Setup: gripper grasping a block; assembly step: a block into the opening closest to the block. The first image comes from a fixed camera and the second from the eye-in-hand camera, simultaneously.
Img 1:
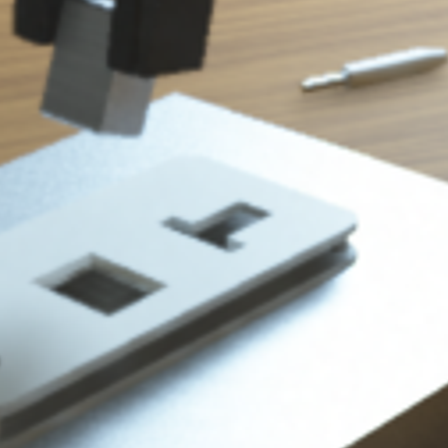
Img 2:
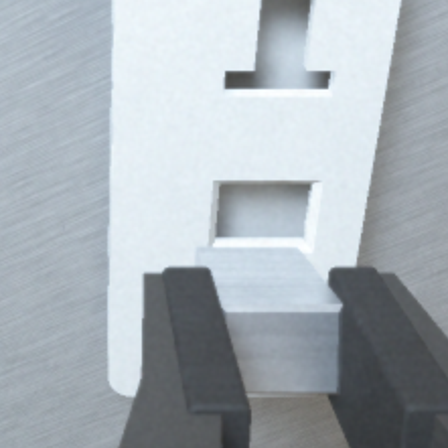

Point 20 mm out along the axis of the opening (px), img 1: [98, 207]
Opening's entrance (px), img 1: [99, 283]
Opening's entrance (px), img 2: [264, 217]
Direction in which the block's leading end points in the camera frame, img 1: [-0.22, 0.97, 0.08]

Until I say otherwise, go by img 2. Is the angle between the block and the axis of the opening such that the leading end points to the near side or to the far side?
Far side

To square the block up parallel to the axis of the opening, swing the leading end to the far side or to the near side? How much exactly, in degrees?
Near side, 19°

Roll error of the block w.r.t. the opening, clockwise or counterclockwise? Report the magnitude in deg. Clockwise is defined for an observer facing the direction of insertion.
0°
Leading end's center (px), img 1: [89, 127]
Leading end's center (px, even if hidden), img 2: [244, 282]
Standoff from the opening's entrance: 34.2 mm

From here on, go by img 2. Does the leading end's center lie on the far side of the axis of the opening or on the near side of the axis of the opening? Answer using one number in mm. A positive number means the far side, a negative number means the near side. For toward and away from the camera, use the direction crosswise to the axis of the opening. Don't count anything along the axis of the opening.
-12.9
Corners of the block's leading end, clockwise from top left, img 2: [199, 249], [291, 249], [289, 314], [198, 315]

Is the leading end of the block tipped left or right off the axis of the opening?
Left

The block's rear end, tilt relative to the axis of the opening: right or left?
Right
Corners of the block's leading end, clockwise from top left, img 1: [43, 116], [81, 118], [136, 138], [98, 136]
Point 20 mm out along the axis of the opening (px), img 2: [282, 272]
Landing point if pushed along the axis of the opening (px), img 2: [218, 184]
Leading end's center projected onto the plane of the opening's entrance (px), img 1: [92, 255]

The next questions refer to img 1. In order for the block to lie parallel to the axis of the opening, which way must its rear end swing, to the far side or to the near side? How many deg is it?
Near side, 14°

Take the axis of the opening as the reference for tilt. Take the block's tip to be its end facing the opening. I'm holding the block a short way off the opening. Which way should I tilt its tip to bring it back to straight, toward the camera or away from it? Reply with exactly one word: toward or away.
away
